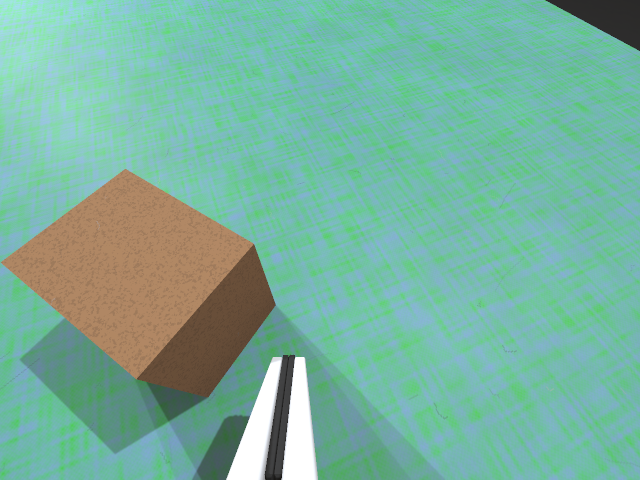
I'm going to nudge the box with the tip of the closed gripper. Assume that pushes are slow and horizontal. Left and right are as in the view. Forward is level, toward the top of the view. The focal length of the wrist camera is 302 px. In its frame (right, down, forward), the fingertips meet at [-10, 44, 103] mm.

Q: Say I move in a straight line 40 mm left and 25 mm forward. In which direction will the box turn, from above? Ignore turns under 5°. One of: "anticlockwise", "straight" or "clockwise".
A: straight
